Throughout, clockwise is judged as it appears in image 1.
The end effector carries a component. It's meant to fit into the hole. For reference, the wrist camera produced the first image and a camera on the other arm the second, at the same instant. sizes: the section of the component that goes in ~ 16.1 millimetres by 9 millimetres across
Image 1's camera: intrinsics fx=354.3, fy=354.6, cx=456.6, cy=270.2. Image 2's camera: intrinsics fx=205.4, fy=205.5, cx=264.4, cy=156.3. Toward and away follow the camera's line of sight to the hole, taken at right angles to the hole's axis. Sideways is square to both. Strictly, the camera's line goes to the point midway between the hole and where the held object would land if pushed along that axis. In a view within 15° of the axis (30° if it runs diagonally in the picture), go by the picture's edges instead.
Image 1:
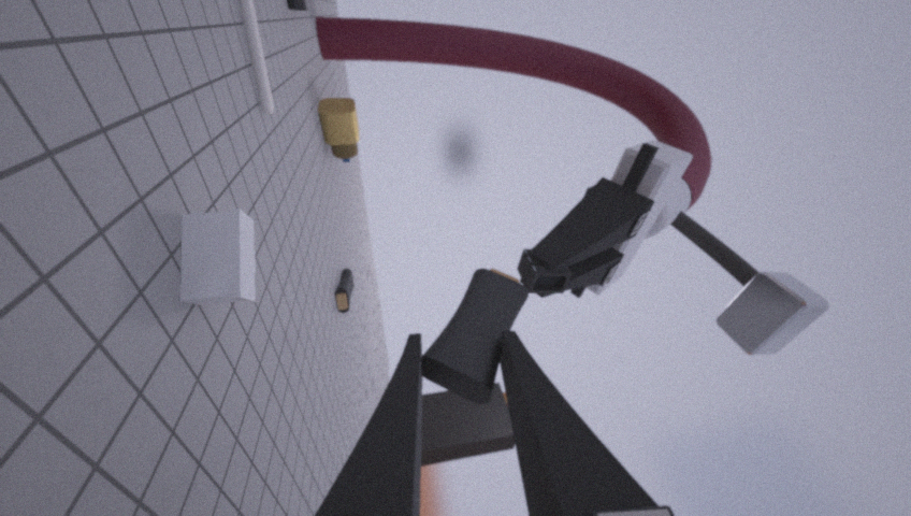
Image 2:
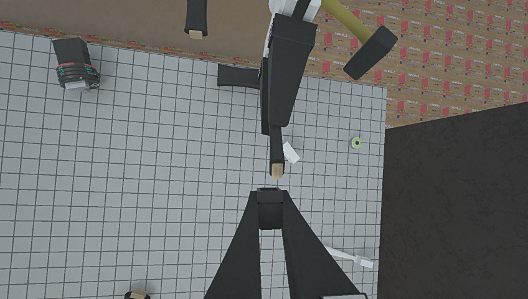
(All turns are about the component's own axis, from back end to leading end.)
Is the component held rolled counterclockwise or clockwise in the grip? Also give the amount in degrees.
Clockwise, 12.9°
